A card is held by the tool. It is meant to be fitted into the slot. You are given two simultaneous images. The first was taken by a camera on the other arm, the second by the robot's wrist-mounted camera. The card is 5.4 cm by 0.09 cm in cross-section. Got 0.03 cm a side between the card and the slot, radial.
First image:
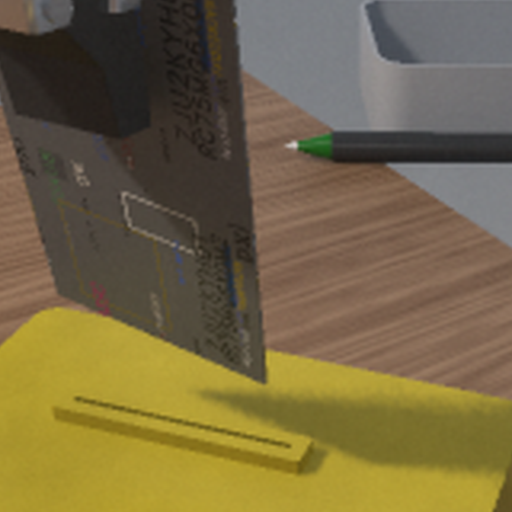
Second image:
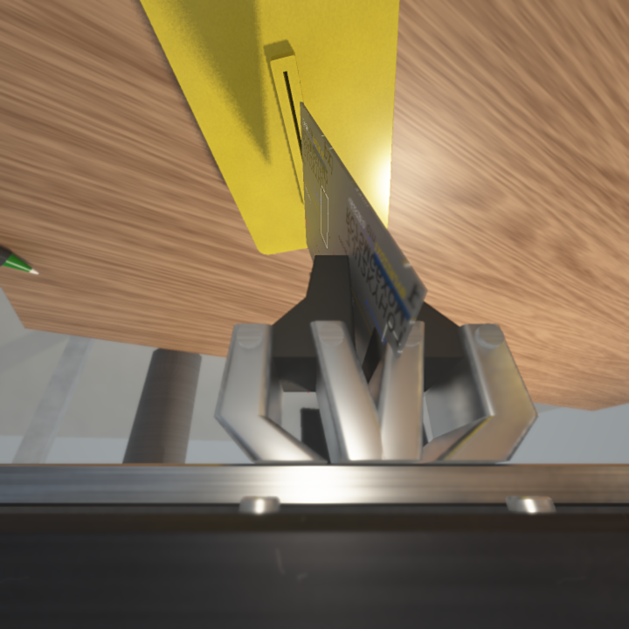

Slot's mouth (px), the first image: (180, 421)
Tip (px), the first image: (159, 338)
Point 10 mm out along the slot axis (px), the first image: (175, 387)
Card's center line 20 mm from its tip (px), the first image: (146, 267)
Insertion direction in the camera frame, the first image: [-0.05, 0.76, 0.64]
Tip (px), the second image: (304, 185)
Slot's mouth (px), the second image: (301, 150)
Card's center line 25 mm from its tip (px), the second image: (319, 220)
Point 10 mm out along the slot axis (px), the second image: (302, 162)
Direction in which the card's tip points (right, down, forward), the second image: [-0.22, -0.75, 0.62]
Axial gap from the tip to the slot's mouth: 23 mm
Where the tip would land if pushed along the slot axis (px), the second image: (302, 154)
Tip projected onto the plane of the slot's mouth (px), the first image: (172, 420)
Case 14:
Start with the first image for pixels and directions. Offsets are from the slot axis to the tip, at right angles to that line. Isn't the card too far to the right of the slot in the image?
No
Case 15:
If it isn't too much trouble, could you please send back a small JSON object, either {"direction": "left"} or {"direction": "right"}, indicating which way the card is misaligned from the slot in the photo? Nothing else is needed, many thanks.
{"direction": "left"}
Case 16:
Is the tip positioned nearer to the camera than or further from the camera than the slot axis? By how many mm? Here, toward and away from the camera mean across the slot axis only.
Further, 1 mm
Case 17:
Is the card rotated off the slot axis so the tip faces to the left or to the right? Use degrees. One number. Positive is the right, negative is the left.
1.5
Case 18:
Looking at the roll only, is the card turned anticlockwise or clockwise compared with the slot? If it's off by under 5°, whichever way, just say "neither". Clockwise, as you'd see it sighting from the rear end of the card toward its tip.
Clockwise
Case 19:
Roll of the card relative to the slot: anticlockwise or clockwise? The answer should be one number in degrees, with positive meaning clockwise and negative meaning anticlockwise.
10.0
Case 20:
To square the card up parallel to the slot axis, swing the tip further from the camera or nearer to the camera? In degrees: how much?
Nearer, 11.1°
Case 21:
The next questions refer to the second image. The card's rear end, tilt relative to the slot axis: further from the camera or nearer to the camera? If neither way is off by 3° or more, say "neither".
Nearer
